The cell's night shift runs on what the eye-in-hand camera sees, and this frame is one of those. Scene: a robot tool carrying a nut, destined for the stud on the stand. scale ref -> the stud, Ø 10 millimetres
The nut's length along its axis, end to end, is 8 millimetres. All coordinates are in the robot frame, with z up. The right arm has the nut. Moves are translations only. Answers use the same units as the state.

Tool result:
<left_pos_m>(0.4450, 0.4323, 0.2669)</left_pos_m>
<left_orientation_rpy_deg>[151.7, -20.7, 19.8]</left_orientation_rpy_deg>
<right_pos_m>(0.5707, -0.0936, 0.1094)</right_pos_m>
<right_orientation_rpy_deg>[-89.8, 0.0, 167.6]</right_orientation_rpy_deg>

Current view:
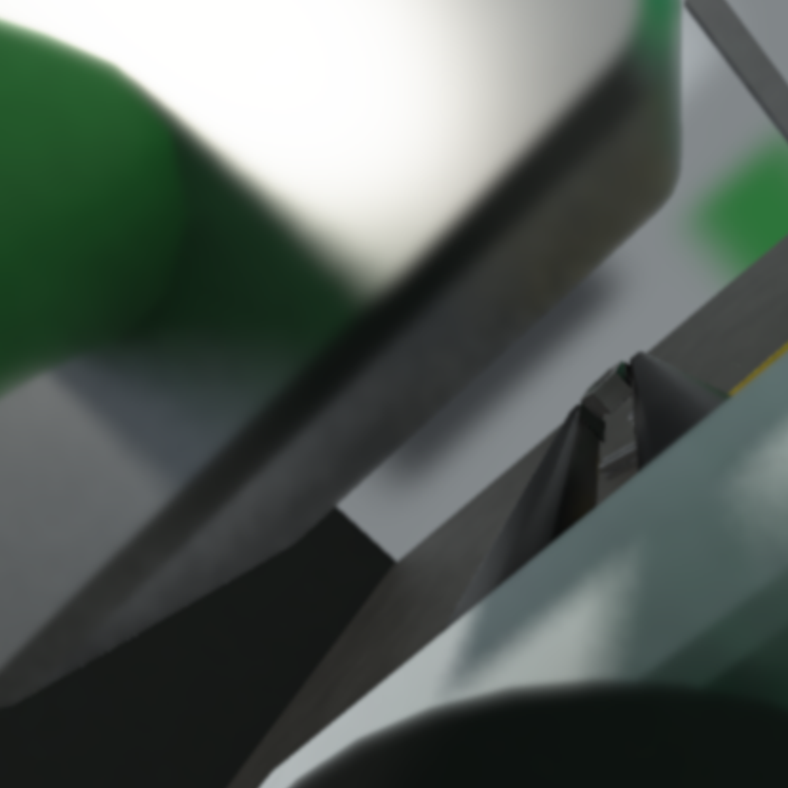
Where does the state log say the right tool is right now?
(0.5707, -0.0936, 0.1094)
